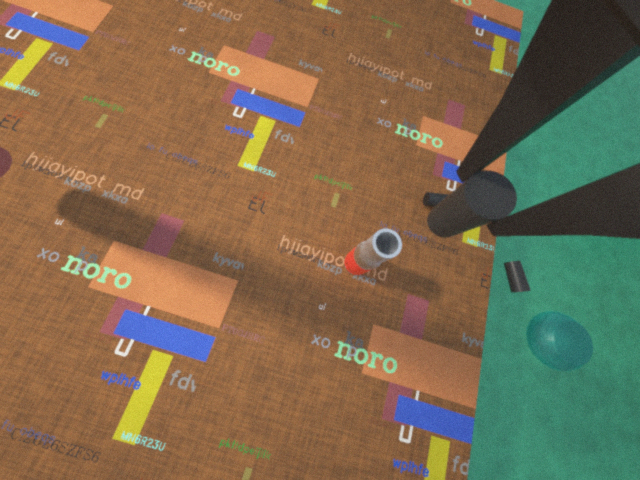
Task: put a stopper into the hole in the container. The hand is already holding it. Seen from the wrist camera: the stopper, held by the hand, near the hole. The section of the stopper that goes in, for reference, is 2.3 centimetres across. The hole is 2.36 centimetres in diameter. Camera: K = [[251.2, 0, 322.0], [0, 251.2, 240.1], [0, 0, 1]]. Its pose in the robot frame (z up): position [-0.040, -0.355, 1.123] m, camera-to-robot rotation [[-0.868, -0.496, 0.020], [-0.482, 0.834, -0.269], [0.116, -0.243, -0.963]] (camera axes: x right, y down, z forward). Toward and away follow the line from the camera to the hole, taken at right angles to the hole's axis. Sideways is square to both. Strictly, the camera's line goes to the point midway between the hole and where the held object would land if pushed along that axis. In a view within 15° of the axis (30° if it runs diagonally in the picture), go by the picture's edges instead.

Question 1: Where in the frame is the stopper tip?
[443, 221]
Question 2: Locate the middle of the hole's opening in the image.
[387, 243]
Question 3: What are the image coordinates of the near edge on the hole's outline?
[377, 248]
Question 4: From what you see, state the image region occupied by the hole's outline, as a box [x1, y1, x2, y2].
[375, 231, 398, 254]
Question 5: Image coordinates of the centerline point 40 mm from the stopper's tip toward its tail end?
[483, 198]
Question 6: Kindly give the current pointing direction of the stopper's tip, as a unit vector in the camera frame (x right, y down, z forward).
[-0.01, 0.20, 0.98]
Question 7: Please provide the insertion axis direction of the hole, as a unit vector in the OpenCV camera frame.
[-0.12, 0.24, 0.96]
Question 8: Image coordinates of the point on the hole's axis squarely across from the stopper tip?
[437, 210]
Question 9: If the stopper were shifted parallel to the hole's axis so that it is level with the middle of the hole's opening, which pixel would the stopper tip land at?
[390, 250]
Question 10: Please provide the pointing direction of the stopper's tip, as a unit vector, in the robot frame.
[-0.07, -0.09, -0.99]
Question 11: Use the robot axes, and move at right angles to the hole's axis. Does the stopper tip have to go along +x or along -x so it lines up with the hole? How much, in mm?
+x, 6.2 mm
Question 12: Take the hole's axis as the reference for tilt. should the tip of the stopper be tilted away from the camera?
no
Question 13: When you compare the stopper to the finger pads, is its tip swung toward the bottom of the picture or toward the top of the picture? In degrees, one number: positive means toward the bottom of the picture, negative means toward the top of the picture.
0
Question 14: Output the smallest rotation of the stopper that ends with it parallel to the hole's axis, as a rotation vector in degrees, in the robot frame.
[5, -4, 0]
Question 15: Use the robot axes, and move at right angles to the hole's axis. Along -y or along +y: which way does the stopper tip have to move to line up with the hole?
-y
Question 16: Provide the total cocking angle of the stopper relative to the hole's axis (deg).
7°
